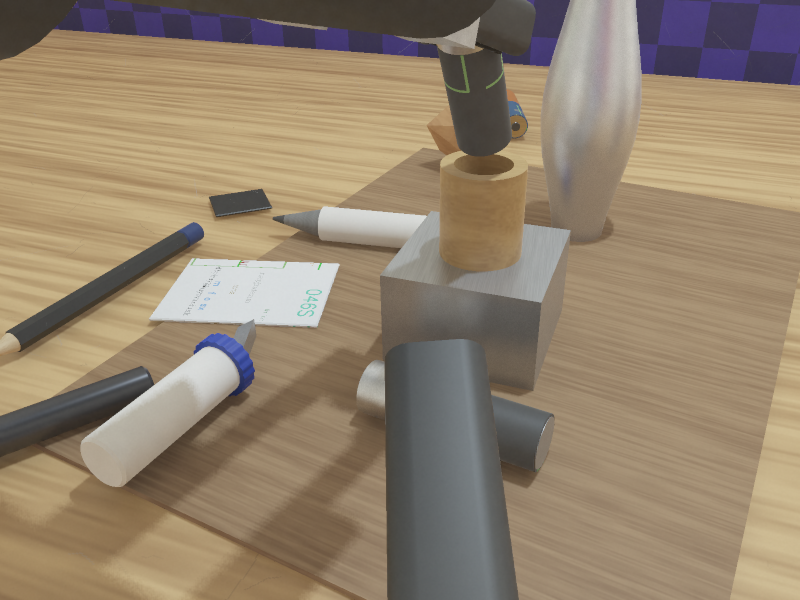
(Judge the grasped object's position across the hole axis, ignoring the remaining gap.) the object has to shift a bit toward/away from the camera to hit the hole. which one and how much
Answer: away, 4 mm
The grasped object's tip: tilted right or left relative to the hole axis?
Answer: right
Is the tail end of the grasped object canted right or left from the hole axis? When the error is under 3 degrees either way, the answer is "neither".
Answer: left
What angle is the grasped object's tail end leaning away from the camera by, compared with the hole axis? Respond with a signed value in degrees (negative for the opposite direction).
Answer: -23
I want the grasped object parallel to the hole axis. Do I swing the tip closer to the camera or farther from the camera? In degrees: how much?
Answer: 23 degrees closer
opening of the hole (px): (483, 163)
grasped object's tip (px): (484, 137)
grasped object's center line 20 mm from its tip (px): (477, 95)
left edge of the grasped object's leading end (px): (457, 140)
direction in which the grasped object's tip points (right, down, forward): [0.22, 0.58, 0.78]
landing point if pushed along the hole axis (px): (483, 168)
